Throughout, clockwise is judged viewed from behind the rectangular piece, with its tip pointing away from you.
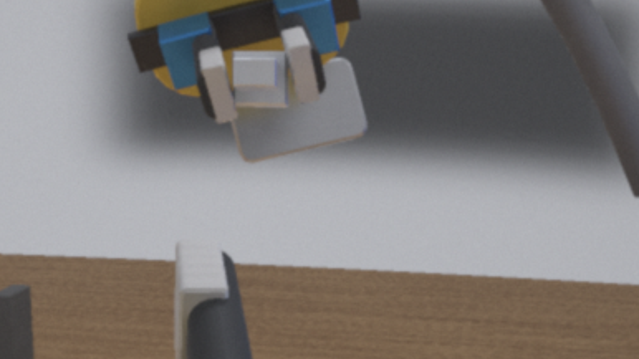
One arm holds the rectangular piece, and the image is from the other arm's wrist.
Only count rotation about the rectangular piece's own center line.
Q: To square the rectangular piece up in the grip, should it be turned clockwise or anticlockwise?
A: Clockwise
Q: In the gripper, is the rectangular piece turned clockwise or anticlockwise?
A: Anticlockwise
